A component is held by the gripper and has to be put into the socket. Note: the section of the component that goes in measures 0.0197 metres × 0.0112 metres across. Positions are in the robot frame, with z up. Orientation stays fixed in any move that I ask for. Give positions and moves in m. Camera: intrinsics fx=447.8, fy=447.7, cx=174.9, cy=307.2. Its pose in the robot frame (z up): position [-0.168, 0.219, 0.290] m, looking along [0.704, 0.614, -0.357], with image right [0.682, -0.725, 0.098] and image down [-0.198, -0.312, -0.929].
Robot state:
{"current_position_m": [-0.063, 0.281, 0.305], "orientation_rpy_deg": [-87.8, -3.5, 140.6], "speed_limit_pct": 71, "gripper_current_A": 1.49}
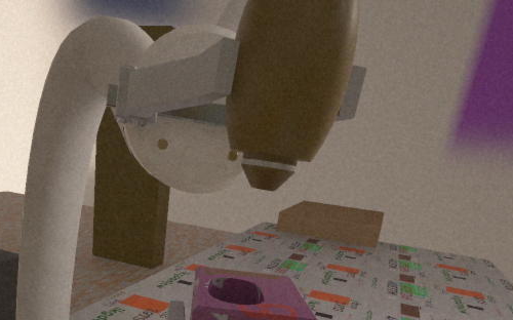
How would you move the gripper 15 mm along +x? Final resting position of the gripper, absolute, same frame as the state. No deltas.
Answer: [-0.048, 0.281, 0.305]
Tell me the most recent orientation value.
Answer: [-87.8, -3.5, 140.6]
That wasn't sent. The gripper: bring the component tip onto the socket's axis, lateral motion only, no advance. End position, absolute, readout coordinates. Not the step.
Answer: [-0.075, 0.277, 0.305]
